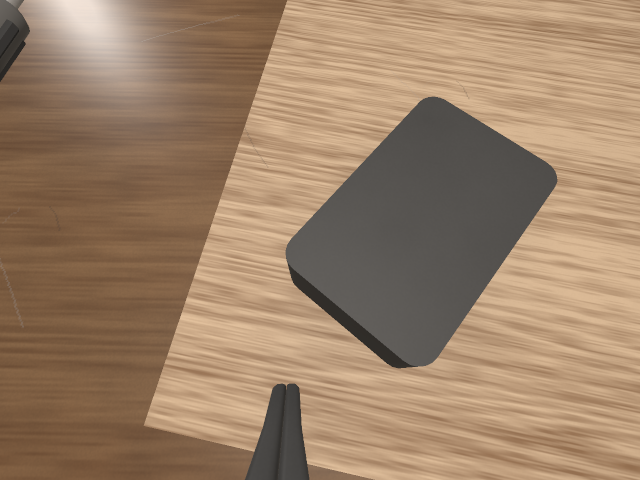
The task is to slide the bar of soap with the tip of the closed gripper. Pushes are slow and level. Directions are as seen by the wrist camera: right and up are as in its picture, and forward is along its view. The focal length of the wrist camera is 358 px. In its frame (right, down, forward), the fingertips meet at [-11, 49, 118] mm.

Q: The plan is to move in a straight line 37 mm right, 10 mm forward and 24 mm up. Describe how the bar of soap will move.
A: It slides, and turns counterclockwise by about 10° (seen from above).

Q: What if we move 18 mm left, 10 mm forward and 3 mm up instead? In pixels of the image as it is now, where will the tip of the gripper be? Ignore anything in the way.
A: [239, 369]

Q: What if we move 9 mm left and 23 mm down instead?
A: [259, 457]

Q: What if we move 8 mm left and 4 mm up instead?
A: [263, 377]

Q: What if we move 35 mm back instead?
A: [272, 452]

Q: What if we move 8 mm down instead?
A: [286, 413]
